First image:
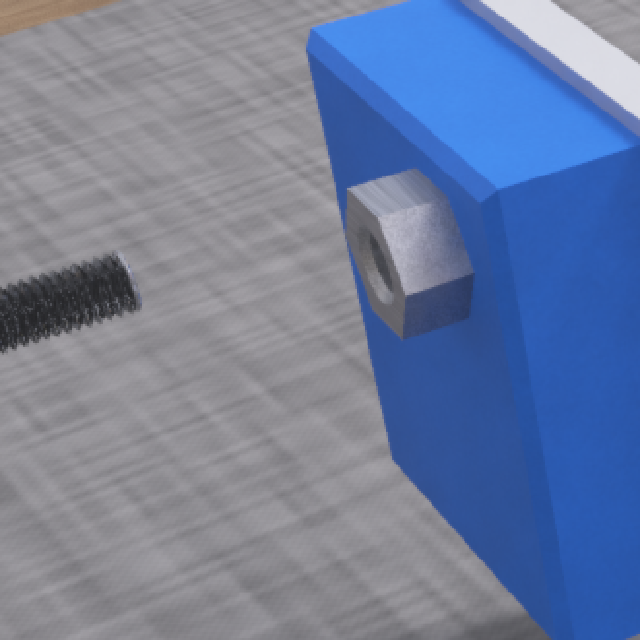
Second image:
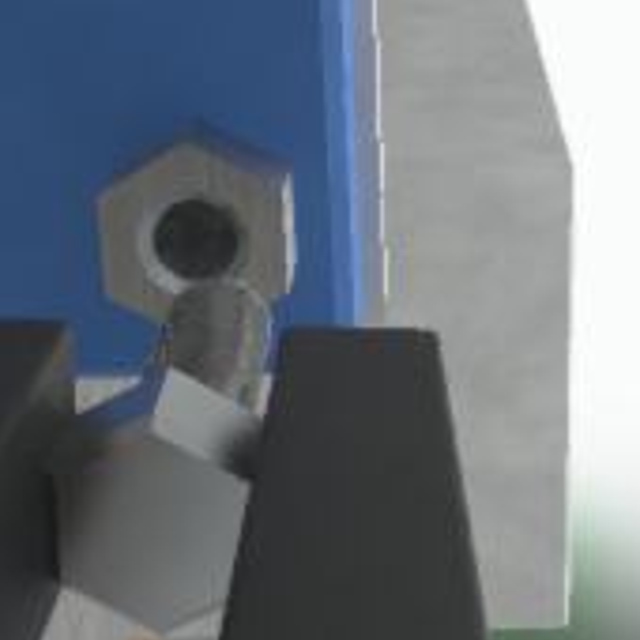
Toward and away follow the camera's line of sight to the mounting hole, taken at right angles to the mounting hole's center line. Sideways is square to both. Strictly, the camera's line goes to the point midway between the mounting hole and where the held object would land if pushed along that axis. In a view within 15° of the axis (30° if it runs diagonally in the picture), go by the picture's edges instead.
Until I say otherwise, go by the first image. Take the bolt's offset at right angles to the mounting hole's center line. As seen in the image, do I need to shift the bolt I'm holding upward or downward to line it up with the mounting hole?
downward
